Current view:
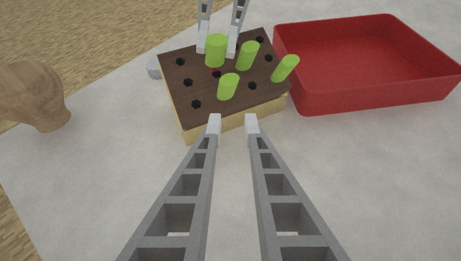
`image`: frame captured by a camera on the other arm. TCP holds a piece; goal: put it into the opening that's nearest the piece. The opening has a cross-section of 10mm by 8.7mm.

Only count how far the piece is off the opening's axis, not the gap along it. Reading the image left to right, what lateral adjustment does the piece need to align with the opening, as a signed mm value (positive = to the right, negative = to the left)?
+3 mm

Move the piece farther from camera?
No

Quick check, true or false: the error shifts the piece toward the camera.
False

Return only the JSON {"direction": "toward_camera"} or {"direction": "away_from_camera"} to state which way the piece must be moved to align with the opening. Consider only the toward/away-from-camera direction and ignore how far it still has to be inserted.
{"direction": "toward_camera"}
